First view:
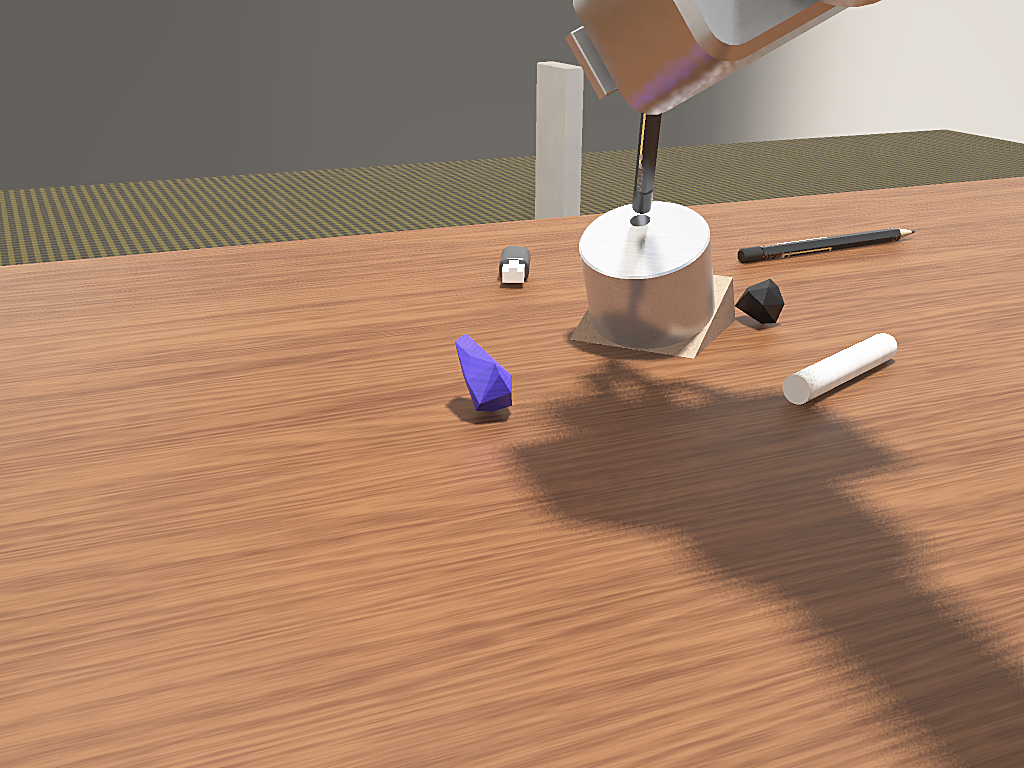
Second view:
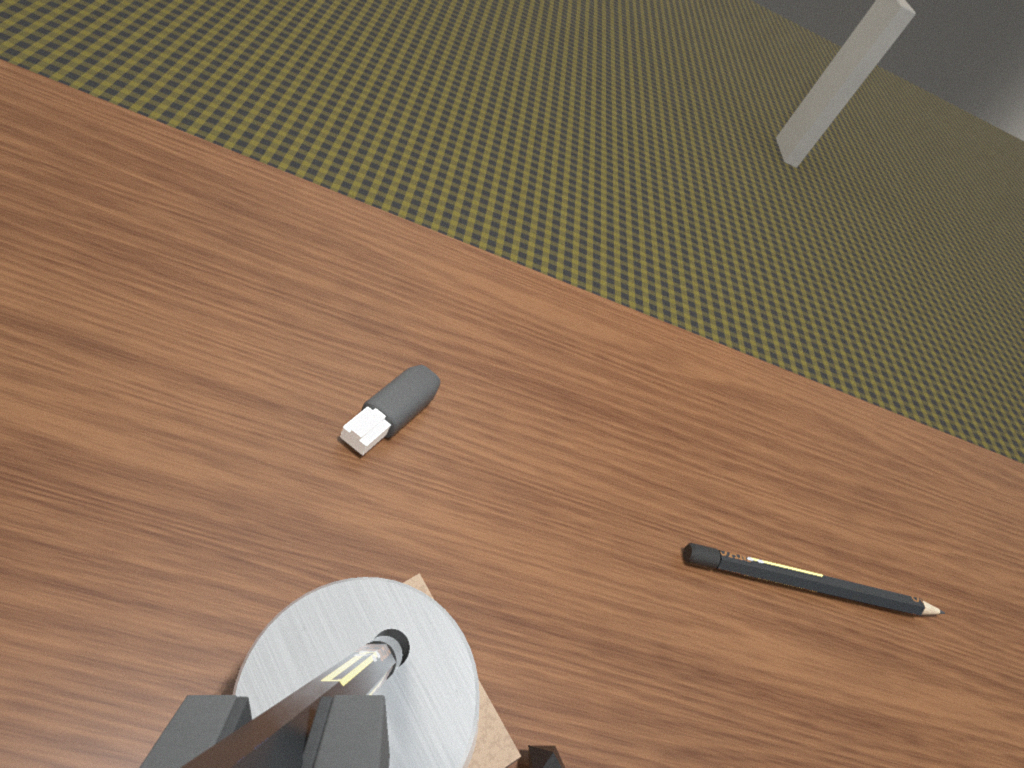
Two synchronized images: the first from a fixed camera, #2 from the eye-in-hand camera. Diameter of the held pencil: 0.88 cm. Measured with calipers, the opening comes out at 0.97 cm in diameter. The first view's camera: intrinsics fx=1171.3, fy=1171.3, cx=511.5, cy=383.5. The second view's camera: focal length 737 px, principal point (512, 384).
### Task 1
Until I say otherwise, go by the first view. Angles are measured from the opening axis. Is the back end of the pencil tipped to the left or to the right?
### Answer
right
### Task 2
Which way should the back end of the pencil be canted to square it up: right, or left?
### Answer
It should be canted left.
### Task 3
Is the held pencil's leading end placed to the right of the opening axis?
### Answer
yes
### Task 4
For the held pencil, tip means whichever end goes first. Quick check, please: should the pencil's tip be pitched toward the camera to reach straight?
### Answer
Yes
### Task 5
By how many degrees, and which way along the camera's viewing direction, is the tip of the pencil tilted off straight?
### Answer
13° away from the camera
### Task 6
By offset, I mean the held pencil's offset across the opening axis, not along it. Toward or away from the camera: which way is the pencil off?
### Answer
Toward the camera
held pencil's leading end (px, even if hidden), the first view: (641, 208)
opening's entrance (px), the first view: (640, 220)
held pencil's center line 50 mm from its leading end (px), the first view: (650, 125)
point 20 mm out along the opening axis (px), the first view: (635, 183)
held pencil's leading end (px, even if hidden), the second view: (384, 655)
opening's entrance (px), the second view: (390, 648)
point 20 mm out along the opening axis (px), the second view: (381, 632)
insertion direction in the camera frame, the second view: [-0.04, 0.50, 0.87]
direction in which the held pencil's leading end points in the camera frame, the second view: [-0.04, 0.24, 0.97]
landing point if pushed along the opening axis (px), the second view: (387, 660)
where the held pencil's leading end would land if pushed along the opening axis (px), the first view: (643, 223)
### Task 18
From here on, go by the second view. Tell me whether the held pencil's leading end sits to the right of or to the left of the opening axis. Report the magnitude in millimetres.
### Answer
0 mm
